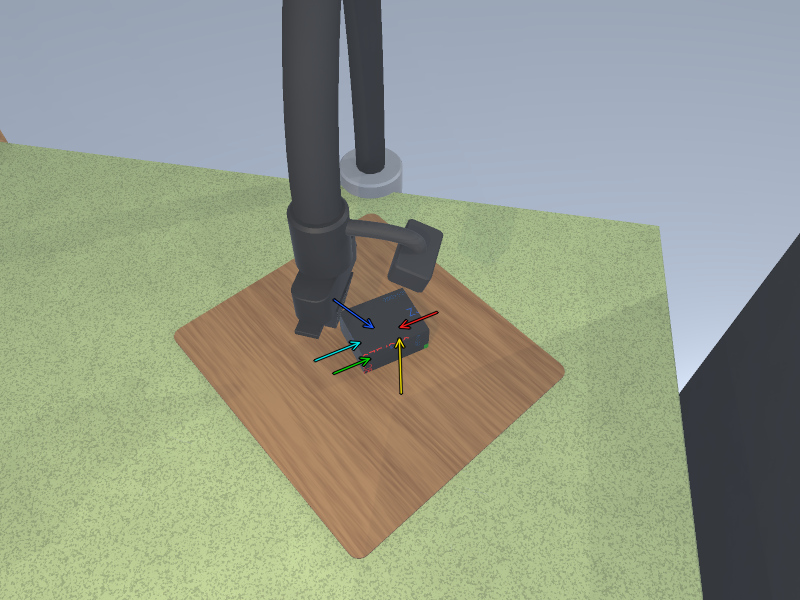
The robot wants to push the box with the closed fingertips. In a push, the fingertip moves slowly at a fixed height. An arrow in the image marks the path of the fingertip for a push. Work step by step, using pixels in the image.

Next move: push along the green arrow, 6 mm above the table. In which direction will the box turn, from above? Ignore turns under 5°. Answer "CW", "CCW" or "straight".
Center of mass: (383, 329)
Path: (333, 373) to (369, 358)
Looking along the push, its line passes 21 mm right of the center of mass.
Pushing on the right turns it counterclockwise.
Answer: CCW
